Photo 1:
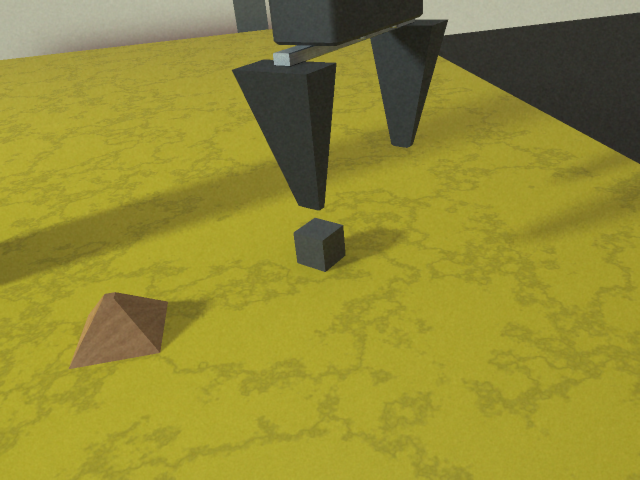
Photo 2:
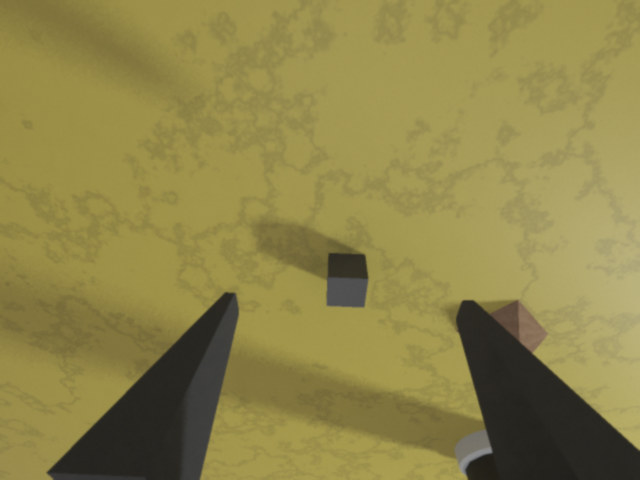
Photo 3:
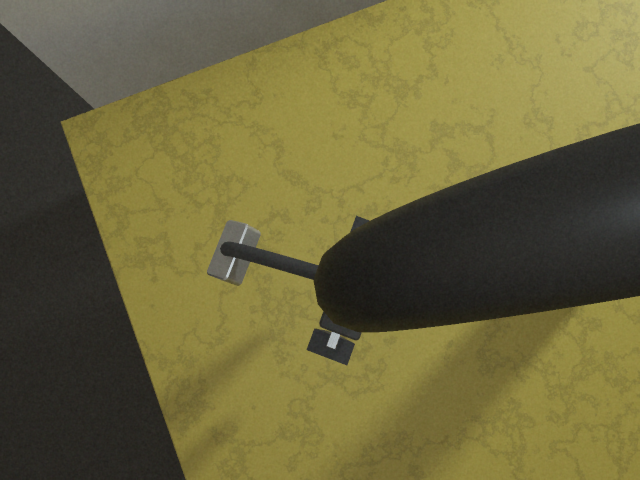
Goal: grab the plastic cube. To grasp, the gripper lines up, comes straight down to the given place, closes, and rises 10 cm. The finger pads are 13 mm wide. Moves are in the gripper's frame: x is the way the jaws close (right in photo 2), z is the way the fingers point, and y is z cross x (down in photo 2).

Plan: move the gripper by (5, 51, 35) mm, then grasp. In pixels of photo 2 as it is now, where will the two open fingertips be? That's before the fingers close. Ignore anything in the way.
(268, 319) and (429, 325)

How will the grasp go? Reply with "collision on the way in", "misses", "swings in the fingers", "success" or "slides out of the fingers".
misses
